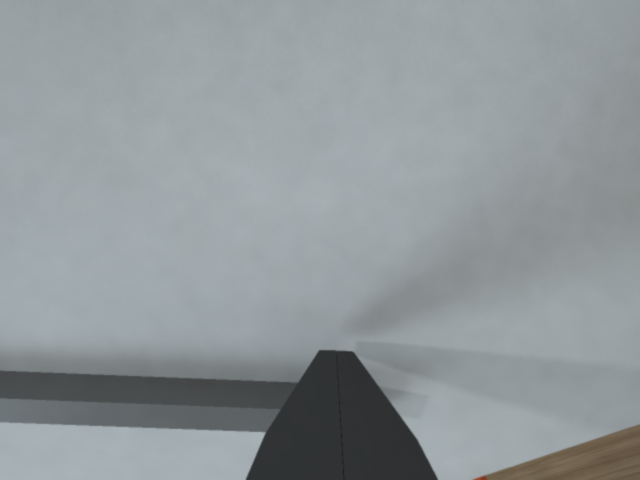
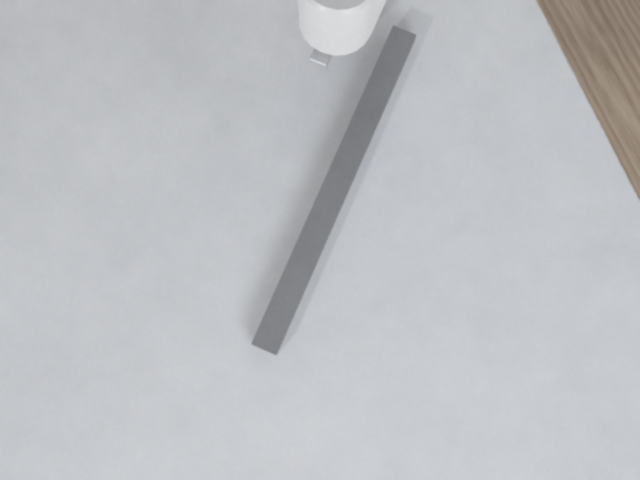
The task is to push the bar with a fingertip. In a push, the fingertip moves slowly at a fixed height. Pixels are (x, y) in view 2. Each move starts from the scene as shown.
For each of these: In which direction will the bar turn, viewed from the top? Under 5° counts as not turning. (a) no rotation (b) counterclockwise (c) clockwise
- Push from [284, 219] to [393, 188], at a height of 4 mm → b
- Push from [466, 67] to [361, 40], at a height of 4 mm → b
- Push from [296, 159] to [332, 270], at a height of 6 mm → b
